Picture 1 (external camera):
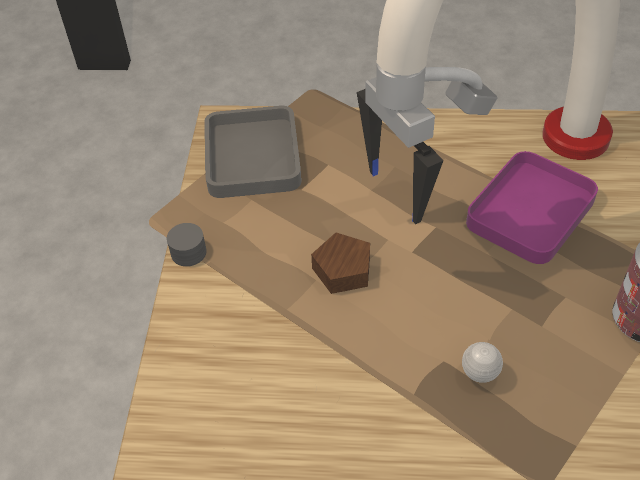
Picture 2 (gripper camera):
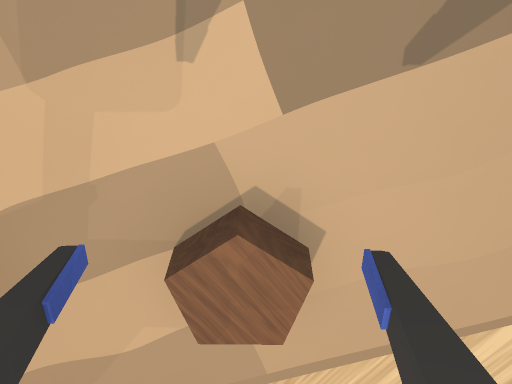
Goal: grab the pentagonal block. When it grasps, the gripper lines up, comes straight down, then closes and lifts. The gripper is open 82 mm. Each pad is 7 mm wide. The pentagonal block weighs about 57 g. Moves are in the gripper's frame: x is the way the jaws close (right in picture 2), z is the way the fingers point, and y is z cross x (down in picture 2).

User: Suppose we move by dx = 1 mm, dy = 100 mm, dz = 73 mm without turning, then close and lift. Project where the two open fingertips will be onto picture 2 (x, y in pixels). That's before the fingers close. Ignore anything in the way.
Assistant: [165, 324] and [314, 326]

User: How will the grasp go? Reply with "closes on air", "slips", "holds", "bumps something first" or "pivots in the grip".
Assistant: holds
